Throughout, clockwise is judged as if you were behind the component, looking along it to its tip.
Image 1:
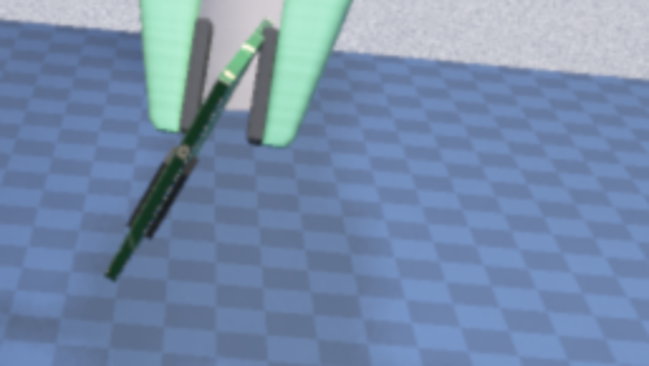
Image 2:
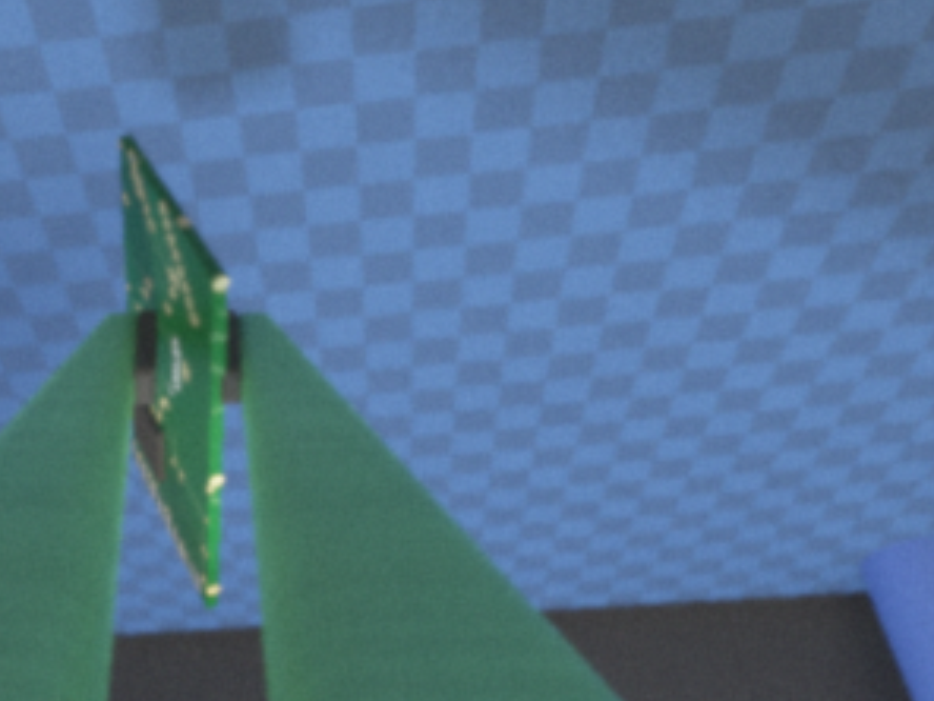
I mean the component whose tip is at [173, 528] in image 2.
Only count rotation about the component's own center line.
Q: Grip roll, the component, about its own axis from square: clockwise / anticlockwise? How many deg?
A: Anticlockwise, 22.9°

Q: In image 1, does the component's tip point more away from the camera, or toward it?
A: Toward
